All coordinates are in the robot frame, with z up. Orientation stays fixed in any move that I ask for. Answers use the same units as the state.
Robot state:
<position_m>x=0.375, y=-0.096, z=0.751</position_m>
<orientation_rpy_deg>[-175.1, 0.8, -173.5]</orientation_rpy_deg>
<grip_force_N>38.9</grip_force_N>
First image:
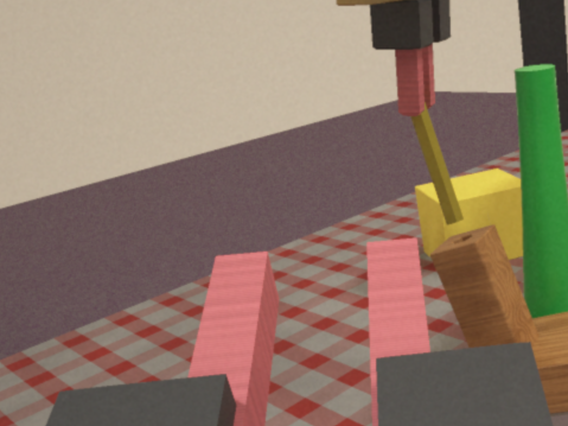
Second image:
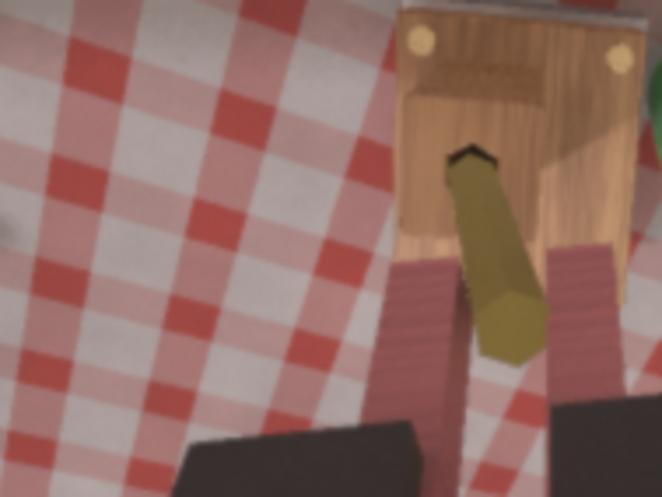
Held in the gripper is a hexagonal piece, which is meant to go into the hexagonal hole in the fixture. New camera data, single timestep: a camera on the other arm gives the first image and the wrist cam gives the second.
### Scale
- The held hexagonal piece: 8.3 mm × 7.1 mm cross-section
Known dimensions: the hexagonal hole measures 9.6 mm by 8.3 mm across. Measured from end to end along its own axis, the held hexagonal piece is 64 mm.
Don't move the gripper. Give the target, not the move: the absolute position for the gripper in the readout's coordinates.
x=0.375, y=-0.096, z=0.751
